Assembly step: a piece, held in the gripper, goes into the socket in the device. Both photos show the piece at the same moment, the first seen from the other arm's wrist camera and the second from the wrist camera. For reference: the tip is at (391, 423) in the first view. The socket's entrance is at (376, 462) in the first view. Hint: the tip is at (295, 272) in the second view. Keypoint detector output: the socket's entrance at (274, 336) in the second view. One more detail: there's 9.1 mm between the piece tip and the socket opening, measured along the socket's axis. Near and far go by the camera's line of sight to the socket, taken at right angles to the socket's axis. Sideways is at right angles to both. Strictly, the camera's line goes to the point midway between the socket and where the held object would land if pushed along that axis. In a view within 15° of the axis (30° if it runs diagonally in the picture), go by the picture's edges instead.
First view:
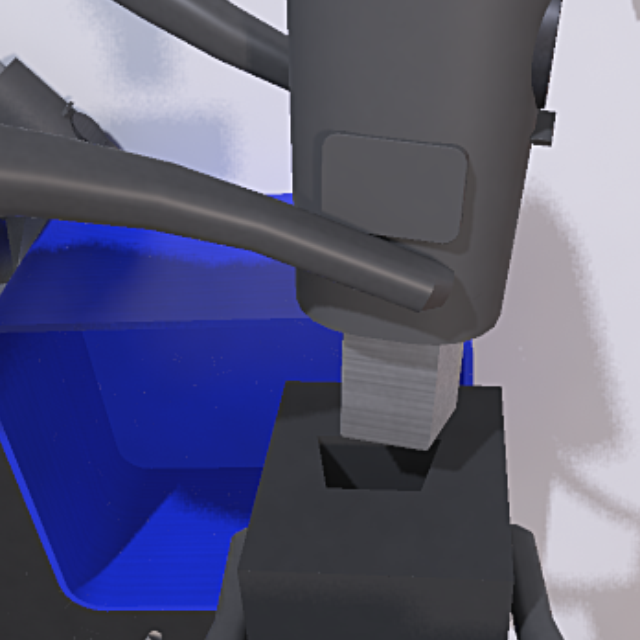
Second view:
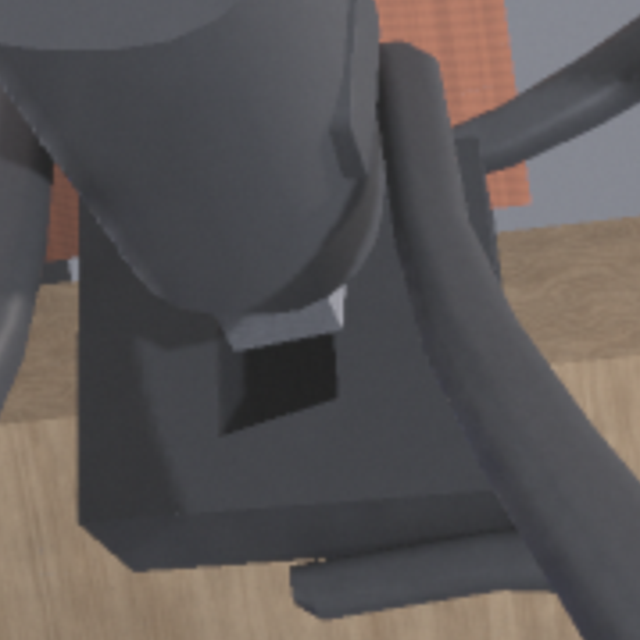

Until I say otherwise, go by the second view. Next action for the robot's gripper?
Swing the piece's tail end 4° toward the camera, pivoting on its tip. Twist it 7° counterclockwise, as seen from its tail end. Shift the piece 4.0 mm left and 0.6 mm toward the camera. Then push it straight in.
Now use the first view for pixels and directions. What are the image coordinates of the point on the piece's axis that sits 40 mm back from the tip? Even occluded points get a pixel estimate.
(417, 81)
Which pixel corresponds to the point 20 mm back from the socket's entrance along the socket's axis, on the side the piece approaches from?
(373, 329)
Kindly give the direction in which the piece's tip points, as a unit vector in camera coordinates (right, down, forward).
[-0.05, 0.81, 0.59]
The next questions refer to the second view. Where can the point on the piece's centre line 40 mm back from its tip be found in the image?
(183, 24)
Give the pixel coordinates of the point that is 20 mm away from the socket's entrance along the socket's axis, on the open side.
(229, 255)
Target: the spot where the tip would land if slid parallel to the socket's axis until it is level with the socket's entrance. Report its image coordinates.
(312, 308)
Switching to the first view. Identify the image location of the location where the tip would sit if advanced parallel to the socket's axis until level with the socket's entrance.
(391, 481)
